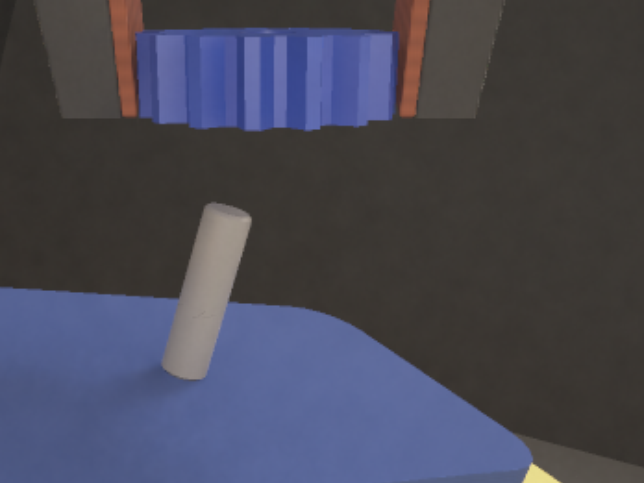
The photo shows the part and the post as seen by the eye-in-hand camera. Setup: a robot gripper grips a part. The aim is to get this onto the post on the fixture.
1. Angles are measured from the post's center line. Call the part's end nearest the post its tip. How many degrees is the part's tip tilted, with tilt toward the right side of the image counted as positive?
16°

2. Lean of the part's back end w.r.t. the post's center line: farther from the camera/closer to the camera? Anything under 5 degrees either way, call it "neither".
neither

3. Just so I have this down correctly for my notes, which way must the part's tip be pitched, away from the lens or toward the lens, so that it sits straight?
Toward

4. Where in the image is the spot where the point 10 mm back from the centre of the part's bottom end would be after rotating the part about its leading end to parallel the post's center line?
(286, 44)

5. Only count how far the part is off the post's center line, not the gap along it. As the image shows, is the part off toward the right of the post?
Yes

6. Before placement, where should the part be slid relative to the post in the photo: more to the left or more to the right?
It should be slid more to the left.

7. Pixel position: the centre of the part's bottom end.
(267, 113)

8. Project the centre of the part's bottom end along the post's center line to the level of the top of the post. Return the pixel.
(239, 209)

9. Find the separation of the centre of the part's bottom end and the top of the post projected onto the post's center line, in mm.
15.0

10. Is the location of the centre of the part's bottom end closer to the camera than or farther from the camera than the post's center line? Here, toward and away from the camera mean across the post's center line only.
farther

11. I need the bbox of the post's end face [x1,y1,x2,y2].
[208, 202, 249, 217]

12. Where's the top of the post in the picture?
(229, 210)
